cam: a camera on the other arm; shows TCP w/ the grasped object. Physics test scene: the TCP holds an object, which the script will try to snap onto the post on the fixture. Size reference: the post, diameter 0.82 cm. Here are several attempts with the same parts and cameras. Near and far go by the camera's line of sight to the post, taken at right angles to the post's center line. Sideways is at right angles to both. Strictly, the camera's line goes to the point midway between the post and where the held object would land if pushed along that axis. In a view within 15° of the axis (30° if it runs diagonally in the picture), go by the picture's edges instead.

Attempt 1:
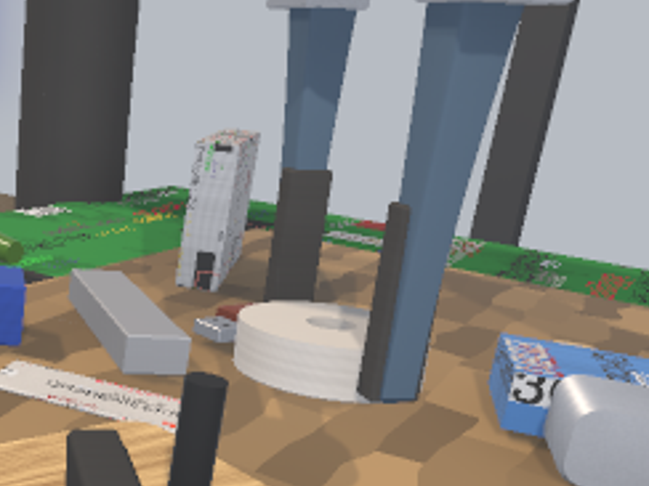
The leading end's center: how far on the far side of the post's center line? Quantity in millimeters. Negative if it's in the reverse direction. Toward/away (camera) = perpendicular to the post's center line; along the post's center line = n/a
+9.8

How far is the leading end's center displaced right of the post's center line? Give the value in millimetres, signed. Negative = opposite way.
+20.7

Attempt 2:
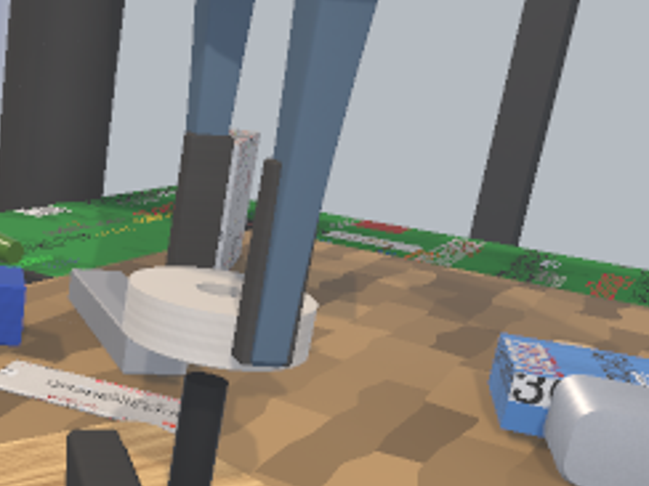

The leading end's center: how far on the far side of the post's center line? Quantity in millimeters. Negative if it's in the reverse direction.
0.0

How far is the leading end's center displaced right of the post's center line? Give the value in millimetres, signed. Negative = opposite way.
0.0

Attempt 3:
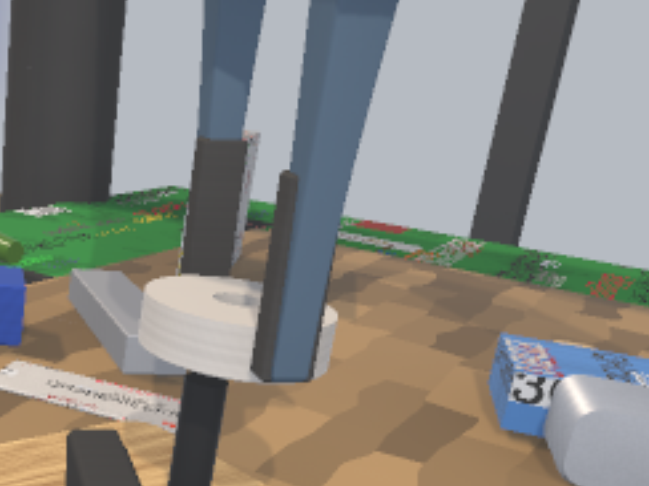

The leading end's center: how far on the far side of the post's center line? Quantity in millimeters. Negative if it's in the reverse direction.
-2.6

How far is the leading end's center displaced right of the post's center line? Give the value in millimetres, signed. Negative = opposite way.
+3.4

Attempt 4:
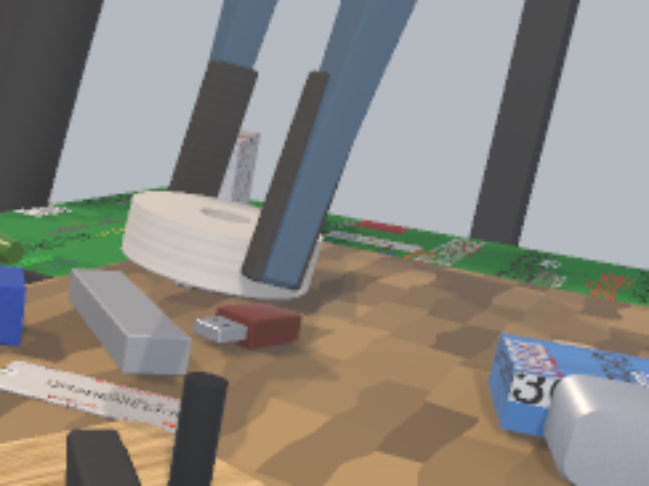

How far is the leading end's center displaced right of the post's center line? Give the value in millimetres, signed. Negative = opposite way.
-2.1

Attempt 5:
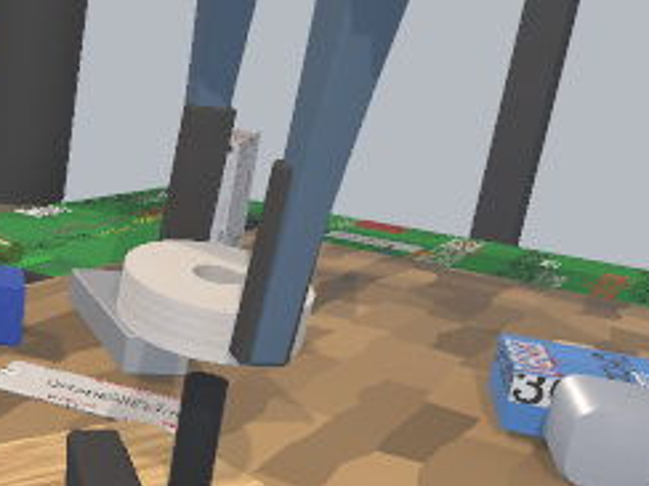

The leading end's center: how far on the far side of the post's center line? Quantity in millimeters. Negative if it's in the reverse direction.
-0.9

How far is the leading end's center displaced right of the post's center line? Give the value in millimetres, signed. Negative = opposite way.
-1.5

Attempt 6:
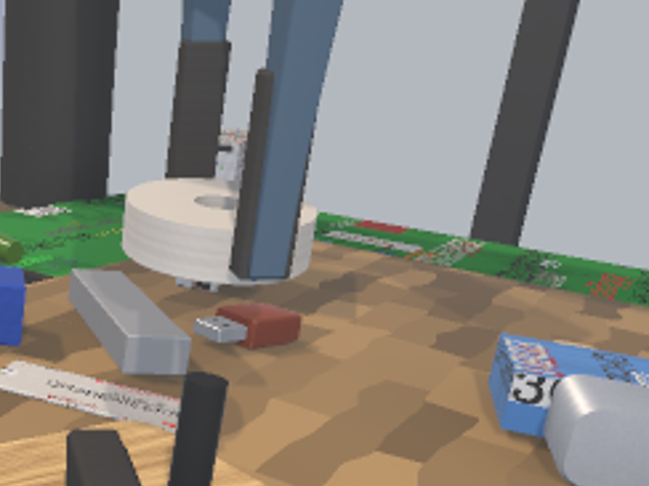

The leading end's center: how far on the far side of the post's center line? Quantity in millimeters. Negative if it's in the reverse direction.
+3.2

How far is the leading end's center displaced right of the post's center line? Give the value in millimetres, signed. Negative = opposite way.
-2.5

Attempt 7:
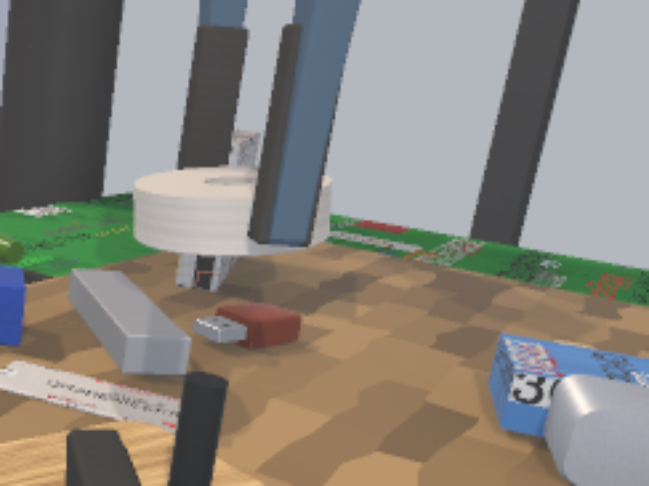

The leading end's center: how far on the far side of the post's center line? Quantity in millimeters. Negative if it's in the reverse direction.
-0.1

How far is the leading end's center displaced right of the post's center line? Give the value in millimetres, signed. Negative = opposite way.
-0.2

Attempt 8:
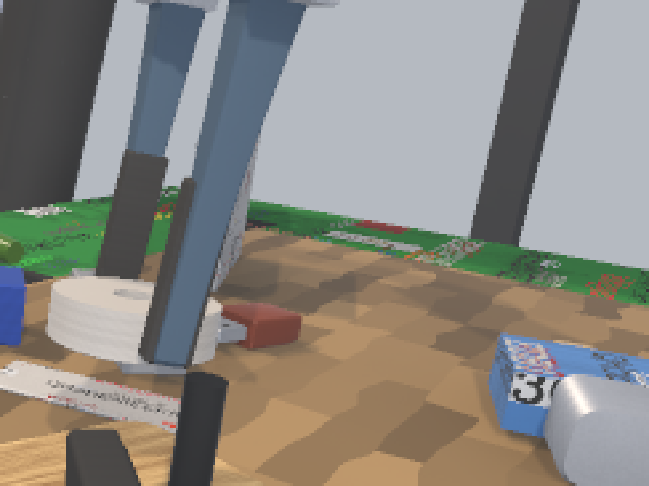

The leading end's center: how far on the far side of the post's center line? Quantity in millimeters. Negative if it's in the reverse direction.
+10.4

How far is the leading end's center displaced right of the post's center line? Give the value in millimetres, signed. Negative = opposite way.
-15.6
